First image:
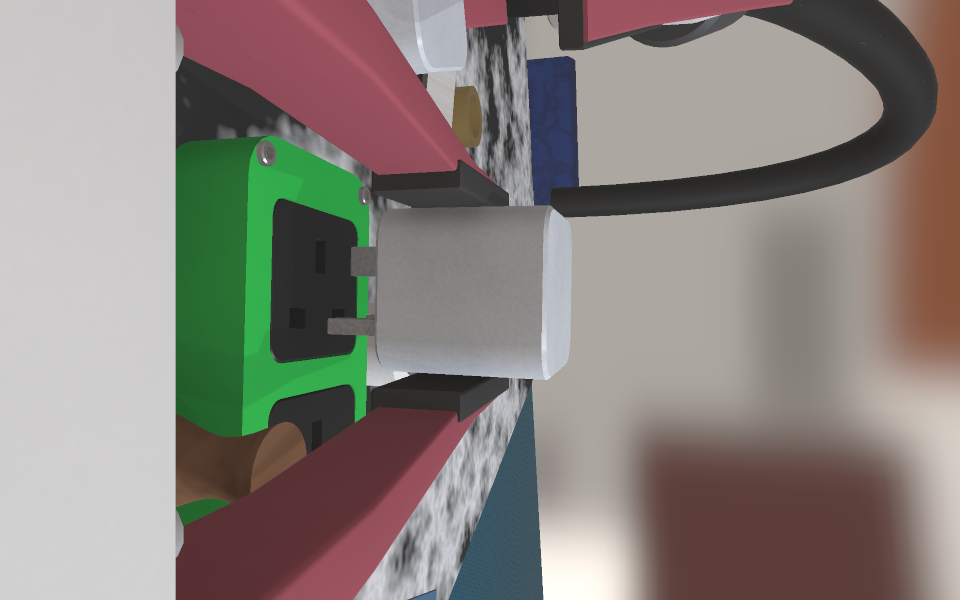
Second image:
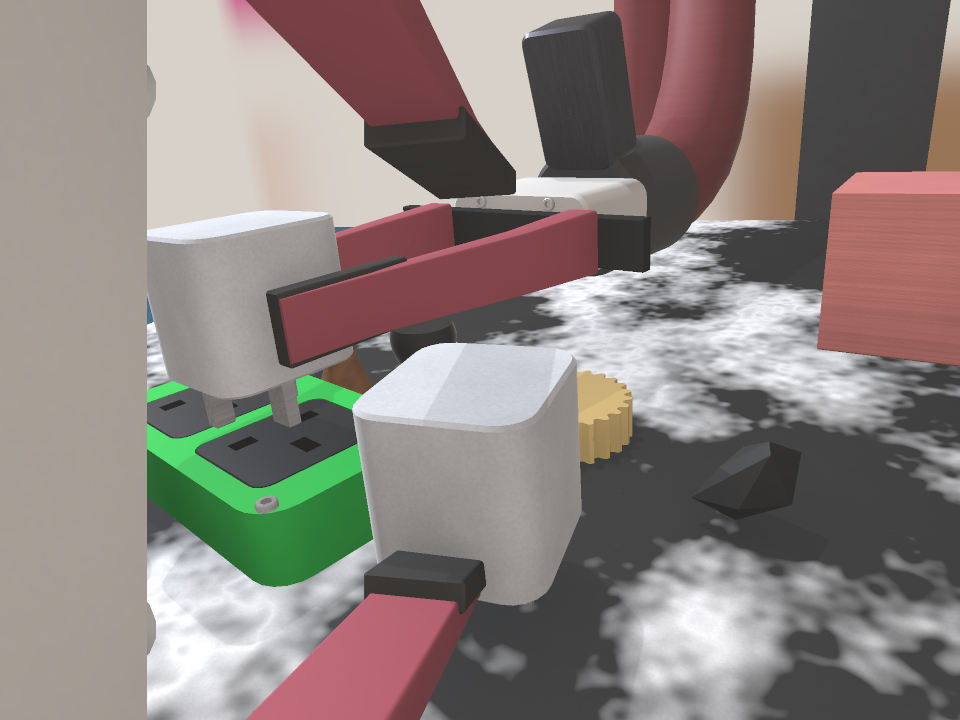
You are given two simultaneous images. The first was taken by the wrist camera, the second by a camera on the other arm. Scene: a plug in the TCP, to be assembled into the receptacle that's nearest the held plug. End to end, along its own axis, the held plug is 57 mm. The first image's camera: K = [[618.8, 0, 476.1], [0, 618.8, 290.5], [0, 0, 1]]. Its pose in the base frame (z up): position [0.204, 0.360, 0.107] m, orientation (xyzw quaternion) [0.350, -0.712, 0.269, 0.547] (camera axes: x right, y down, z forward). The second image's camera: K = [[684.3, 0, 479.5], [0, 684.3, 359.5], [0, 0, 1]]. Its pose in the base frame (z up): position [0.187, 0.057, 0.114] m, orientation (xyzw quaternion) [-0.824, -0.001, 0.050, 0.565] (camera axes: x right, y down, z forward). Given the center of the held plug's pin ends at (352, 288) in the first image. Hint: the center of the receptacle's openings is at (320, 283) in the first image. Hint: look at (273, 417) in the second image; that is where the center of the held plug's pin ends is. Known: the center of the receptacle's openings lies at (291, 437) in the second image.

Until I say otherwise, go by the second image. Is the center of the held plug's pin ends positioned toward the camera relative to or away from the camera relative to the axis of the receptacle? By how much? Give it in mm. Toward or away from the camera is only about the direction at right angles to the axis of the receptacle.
0.6 mm toward

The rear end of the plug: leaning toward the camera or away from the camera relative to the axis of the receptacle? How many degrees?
1 degree away

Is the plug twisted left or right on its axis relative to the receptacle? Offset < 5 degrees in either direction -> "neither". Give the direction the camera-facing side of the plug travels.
neither

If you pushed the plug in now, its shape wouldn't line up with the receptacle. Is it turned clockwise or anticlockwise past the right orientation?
It's turned anticlockwise past it.

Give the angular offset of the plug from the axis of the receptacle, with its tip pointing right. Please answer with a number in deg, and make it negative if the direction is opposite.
0
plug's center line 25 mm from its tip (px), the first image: (438, 290)
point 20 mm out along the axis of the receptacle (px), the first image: (388, 283)
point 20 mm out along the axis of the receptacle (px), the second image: (279, 376)
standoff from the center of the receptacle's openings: 8.0 mm
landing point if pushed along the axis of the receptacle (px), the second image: (278, 441)
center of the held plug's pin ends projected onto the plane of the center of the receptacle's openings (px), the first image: (326, 288)

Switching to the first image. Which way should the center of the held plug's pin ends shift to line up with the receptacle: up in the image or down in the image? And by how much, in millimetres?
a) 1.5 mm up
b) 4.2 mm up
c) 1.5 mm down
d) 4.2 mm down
a

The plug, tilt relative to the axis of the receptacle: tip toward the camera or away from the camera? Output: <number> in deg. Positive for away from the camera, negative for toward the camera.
1

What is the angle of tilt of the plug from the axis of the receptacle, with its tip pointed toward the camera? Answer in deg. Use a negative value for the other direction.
-1
